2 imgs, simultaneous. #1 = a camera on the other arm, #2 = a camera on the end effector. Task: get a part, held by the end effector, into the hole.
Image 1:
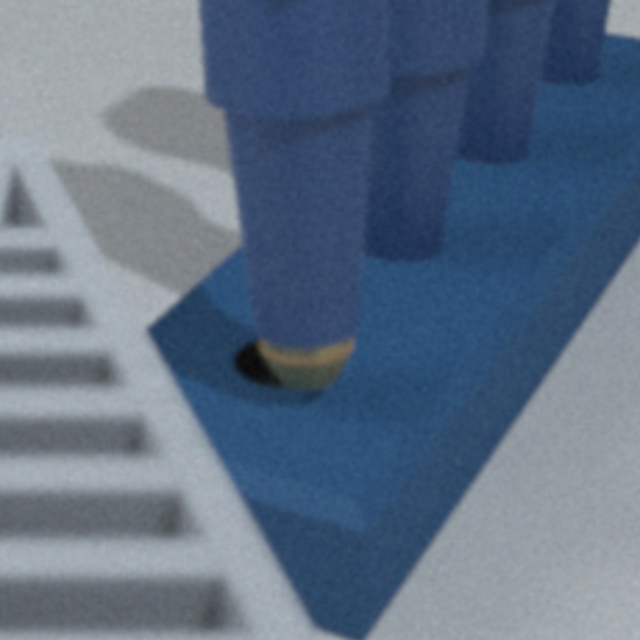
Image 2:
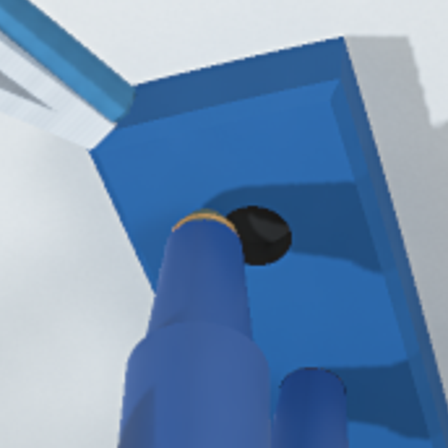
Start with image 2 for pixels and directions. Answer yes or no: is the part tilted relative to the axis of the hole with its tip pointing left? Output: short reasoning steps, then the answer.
Tip at x=205, y=225
30 mm back along its center line: x=197, y=381
If it were straight, that would be at x=172, y=376
The difference has a component of 25.0 px right
At about 8.7 px/mm, that's 25.0 / 8.7 = 2.9 mm
Its tail end leans asin(2.9 / 30) = 6° that way, so its tip points left
Final answer: yes
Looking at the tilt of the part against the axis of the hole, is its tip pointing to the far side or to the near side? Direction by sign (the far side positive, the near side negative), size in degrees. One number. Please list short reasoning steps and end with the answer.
If it were straight, the part would be seen about 36° from end-on
It's seen about 37° from end-on
Its tail end leans 37 - 36 = 1° to the far side, so its tip points to the near side
Final answer: -1
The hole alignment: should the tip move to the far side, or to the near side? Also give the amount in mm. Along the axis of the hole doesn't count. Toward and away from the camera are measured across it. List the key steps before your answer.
Image 2: tip at x=205, y=225, hole at x=254, y=236
Image 1: tip at x=308, y=377, hole at x=282, y=361
Let g be the gap along the axis, d the offset away from image 2's camera, and s the offset to the right in image 2
s ≈ -6.8 mm
In image 2 it looks -0.5 mm out along the axis: 0.59 g + 0.8 d + 0.03 s = -0.5
In image 1 it looks -1.5 mm out along the axis: 0.86 g + 0.31 d + 0.41 s = -1.5
Solving: g = 2.2 mm, d = -2.0 mm
Final answer: 2.0 mm to the far side
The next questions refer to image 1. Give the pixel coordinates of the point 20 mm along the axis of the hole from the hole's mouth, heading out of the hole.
x=284, y=180
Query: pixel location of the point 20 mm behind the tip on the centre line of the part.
x=300, y=182
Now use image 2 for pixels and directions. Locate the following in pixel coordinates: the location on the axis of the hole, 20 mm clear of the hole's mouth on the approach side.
x=239, y=331
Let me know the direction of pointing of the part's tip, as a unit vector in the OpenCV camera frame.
[0.01, -0.77, 0.63]
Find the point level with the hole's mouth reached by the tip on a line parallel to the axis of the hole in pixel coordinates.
x=207, y=215
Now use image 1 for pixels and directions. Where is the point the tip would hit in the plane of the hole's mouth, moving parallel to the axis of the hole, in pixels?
x=308, y=397
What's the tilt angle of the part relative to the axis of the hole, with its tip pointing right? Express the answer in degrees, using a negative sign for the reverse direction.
+3
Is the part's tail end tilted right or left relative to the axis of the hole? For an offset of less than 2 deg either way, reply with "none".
left
